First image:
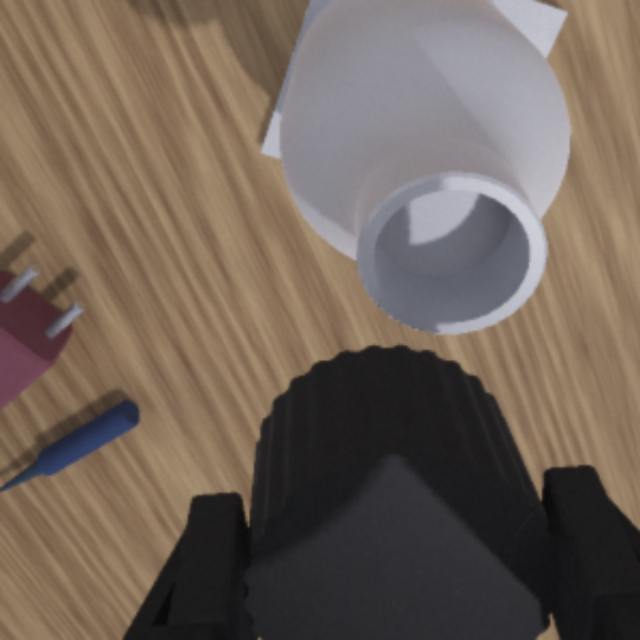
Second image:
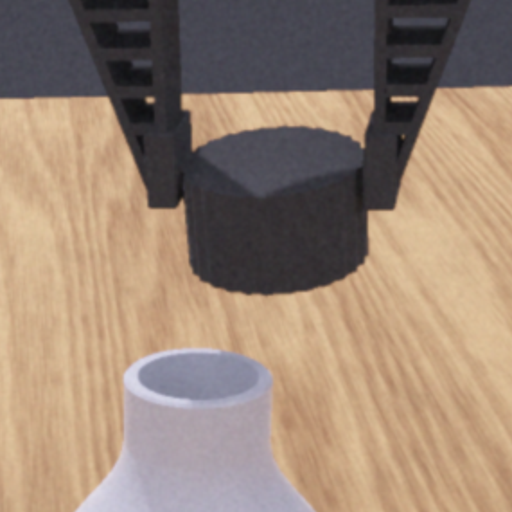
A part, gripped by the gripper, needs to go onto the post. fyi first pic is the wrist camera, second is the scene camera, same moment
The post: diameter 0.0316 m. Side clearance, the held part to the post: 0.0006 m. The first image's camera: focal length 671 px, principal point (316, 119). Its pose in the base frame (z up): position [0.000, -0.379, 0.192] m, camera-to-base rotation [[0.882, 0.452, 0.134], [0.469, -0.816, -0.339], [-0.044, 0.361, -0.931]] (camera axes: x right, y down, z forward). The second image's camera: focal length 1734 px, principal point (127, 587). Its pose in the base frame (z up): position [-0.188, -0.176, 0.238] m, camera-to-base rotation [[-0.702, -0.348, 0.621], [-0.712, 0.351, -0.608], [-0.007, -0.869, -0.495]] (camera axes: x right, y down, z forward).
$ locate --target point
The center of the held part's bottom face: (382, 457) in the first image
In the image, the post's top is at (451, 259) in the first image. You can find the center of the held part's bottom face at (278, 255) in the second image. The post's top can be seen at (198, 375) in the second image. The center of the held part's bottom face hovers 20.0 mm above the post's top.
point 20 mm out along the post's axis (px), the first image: (472, 339)
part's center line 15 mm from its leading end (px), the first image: (396, 542)
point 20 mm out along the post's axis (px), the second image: (199, 284)
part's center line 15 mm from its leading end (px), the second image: (274, 189)
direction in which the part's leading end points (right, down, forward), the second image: [0.10, 0.81, 0.57]
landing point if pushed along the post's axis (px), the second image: (275, 343)
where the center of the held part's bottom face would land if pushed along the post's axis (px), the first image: (377, 364)
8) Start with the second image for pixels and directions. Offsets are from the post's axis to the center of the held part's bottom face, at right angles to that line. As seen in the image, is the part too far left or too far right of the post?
Too far right
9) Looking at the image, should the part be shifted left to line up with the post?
Yes
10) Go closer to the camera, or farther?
Closer.
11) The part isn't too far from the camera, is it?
Yes, it is.
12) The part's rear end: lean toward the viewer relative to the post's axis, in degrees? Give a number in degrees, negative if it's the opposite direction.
6
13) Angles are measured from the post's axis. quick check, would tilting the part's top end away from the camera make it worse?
no
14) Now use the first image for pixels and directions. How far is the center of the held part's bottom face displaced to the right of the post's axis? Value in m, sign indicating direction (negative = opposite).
-0.0151
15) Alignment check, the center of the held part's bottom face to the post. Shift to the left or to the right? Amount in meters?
0.0151 m right
